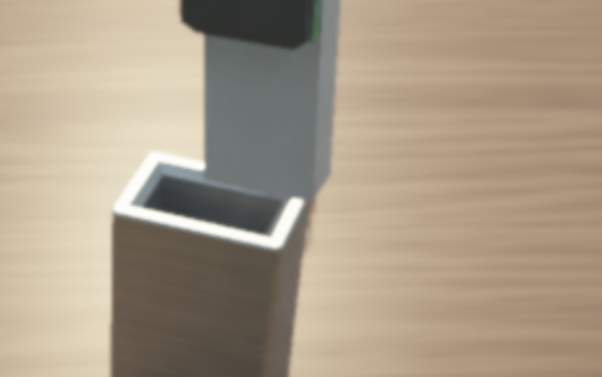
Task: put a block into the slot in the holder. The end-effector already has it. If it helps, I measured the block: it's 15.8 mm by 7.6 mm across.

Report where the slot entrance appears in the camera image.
[212, 197]

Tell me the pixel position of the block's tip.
[267, 179]

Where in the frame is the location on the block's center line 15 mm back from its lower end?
[269, 81]

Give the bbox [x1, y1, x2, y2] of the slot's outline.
[139, 166, 284, 231]

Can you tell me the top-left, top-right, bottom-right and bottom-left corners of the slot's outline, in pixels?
[163, 166], [284, 192], [264, 231], [139, 203]

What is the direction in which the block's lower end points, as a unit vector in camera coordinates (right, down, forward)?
[0.02, 0.77, 0.64]

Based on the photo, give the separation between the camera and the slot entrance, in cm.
21.4 cm

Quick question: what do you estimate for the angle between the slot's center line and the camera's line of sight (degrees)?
56°

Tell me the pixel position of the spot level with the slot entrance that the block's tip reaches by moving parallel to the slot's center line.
[263, 224]

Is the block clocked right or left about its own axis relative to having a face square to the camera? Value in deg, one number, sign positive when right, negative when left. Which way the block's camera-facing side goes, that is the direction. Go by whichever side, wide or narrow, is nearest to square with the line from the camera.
-19

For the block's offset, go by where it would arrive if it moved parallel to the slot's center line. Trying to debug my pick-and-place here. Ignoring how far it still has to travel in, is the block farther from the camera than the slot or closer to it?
Closer

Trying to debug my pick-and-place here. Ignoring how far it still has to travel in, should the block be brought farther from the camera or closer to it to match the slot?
Farther

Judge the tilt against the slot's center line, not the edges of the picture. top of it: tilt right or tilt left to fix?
right

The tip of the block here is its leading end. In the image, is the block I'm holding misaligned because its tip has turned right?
Yes

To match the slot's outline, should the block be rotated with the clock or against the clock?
against

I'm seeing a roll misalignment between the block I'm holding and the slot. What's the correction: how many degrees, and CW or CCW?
4° CCW
